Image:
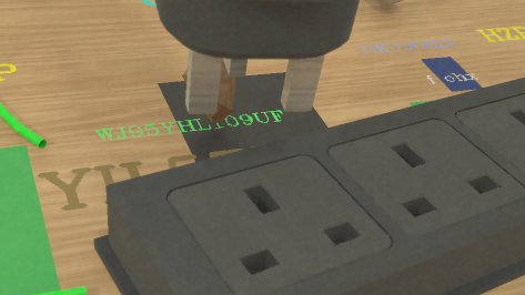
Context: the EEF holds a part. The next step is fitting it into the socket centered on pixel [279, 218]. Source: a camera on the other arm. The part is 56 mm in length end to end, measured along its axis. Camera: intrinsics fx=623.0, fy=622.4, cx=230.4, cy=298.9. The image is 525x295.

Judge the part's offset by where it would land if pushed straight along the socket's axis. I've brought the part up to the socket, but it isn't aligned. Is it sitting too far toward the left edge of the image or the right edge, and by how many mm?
The left edge, 14.3 mm
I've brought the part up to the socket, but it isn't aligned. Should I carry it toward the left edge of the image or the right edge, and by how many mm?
The right edge, 14.3 mm
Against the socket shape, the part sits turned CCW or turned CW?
CW
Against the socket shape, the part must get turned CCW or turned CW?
CCW
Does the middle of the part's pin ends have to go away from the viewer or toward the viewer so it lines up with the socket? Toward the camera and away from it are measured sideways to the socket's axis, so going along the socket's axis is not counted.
Toward
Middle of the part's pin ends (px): (240, 85)
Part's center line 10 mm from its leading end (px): (245, 45)
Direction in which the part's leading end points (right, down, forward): [-0.11, 0.64, 0.76]
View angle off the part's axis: 60°
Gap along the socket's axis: 15.6 mm
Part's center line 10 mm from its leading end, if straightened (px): (245, 45)
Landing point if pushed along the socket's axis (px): (232, 141)
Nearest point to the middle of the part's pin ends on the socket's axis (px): (292, 162)
